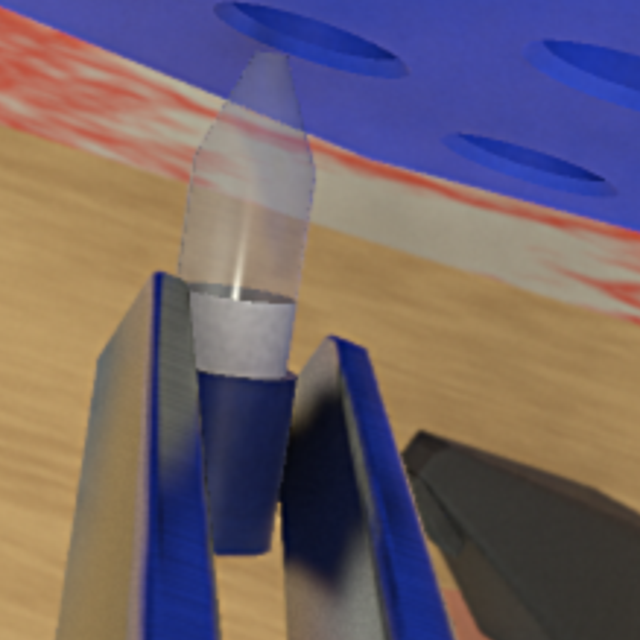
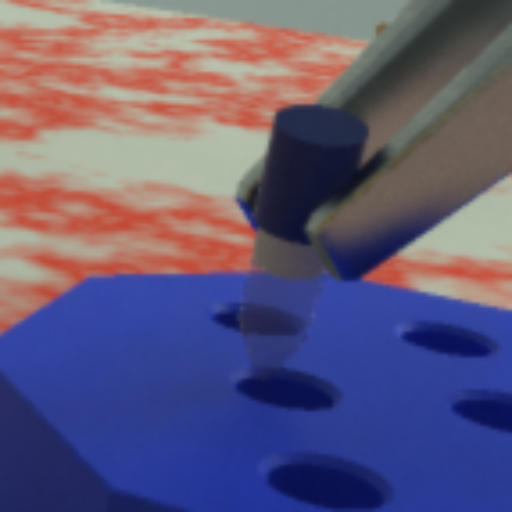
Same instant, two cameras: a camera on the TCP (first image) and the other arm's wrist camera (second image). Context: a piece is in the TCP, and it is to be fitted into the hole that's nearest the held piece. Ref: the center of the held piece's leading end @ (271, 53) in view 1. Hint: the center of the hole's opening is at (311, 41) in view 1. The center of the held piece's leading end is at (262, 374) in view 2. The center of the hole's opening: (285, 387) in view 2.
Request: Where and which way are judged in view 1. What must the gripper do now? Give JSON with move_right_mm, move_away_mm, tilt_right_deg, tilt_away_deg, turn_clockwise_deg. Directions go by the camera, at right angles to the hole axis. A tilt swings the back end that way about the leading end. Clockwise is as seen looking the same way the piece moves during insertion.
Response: {"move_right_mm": 2.5, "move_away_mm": -2.1, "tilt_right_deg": -11, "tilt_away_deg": -11, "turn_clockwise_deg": 0}
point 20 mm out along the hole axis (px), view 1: (221, 300)
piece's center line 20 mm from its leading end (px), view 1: (231, 319)
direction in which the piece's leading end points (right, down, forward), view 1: [0.14, -0.98, -0.14]
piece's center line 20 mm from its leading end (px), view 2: (292, 246)
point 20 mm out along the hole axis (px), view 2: (310, 243)
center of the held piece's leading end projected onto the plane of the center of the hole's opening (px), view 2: (260, 384)
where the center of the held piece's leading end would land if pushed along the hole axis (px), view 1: (277, 35)
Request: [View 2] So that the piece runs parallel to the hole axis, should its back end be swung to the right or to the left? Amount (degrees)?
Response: 3.1° left
